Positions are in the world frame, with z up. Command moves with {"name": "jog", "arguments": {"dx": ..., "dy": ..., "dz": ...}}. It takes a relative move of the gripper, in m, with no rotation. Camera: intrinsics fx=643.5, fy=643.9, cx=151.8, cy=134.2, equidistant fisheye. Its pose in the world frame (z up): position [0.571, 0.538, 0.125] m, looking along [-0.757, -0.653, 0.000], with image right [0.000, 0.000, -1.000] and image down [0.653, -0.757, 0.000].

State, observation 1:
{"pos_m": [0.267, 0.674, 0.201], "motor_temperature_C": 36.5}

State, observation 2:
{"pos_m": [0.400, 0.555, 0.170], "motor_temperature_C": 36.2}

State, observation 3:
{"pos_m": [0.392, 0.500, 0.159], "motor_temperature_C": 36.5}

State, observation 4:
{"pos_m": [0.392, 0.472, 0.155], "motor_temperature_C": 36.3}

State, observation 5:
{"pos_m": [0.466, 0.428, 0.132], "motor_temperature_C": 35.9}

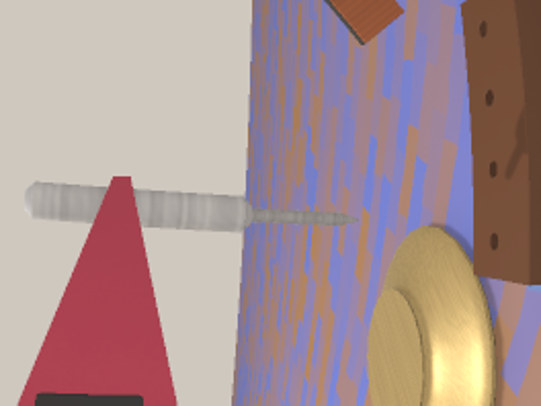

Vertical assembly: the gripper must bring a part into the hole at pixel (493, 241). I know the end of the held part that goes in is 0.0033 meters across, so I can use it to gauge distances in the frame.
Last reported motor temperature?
35.9 C
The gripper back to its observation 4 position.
{"name": "jog", "arguments": {"dx": -0.074, "dy": 0.044, "dz": 0.023}}
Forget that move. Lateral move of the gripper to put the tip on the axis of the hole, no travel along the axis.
{"name": "jog", "arguments": {"dx": 0.006, "dy": -0.003, "dz": 0.000}}
